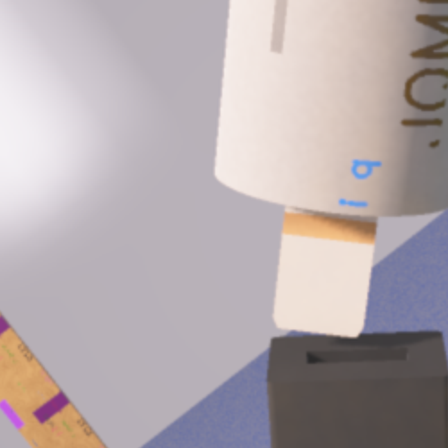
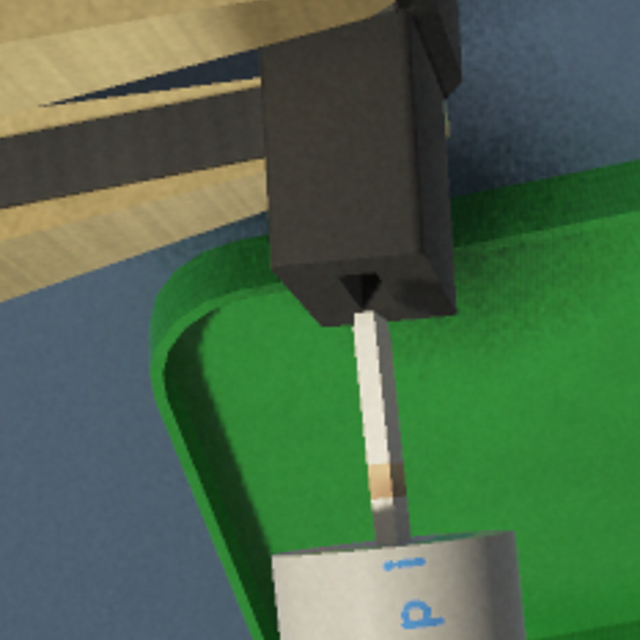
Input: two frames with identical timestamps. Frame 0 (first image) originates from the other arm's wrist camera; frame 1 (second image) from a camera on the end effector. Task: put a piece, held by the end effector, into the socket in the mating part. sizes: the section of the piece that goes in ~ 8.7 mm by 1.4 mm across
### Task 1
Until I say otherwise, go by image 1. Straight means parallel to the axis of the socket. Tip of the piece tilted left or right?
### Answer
Left

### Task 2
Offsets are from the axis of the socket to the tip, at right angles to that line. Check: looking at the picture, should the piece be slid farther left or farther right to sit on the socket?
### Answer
Farther right

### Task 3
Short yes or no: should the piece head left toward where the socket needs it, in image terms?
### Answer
No

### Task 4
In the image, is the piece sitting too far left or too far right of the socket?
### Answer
Left

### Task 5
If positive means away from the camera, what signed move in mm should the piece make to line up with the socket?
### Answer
-0.7 mm

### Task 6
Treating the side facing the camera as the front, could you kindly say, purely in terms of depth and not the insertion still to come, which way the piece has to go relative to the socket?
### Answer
Toward the front

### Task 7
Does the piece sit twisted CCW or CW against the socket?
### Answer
It sits twisted 2.0° CW.
